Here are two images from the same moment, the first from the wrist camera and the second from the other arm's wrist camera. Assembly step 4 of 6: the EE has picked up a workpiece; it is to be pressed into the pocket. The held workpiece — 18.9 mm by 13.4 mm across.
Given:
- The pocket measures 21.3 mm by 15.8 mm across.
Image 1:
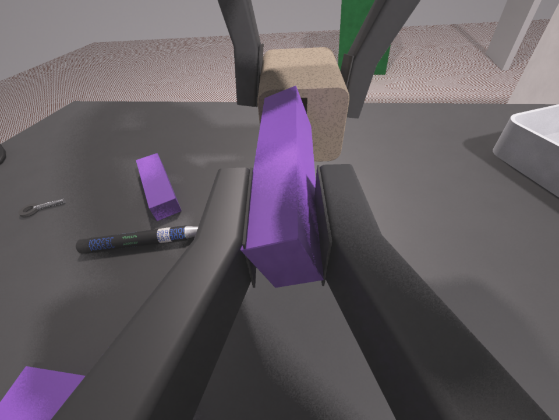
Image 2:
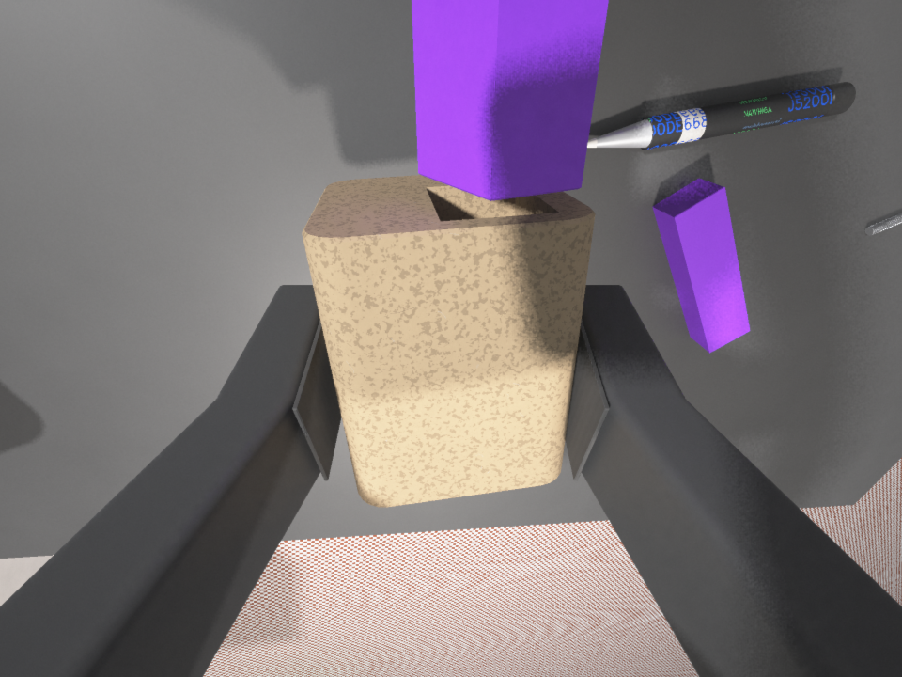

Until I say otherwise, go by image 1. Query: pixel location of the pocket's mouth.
[288, 121]

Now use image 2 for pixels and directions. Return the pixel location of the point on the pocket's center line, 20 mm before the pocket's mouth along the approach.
[484, 37]

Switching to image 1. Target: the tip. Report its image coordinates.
[288, 112]

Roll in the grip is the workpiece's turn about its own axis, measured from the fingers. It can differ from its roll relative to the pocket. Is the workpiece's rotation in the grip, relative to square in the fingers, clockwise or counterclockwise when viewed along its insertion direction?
Counterclockwise

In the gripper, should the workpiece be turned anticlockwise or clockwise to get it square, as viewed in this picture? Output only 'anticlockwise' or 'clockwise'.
clockwise

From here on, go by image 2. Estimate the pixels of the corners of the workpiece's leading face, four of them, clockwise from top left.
[418, 174], [496, 167], [581, 189], [490, 201]

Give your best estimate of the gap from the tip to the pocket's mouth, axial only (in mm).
3.6 mm

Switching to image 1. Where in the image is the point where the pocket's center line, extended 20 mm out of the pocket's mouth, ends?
[289, 148]

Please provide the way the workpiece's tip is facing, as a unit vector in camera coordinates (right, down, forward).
[0.04, -0.74, 0.67]

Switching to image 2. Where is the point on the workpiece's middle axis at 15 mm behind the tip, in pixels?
[499, 46]

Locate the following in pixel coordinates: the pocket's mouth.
[484, 198]

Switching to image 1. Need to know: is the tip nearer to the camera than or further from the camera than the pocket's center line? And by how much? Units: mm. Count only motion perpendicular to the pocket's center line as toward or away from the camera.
Nearer, 6.3 mm

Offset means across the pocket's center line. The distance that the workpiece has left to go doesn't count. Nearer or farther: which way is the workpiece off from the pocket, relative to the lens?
Nearer

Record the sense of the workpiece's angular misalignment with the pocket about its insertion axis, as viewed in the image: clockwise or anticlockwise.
anticlockwise

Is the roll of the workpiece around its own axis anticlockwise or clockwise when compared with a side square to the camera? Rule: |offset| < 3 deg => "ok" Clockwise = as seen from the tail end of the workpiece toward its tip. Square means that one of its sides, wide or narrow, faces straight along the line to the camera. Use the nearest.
Anticlockwise

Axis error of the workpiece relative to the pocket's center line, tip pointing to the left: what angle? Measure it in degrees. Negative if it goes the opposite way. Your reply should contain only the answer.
-2

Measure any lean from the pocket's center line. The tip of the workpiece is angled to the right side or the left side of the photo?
It is angled to the right side.

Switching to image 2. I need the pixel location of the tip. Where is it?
[493, 181]

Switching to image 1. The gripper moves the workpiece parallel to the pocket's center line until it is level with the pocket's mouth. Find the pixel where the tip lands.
[288, 108]

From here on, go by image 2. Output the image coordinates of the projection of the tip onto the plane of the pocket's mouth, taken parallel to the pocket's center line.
[493, 208]
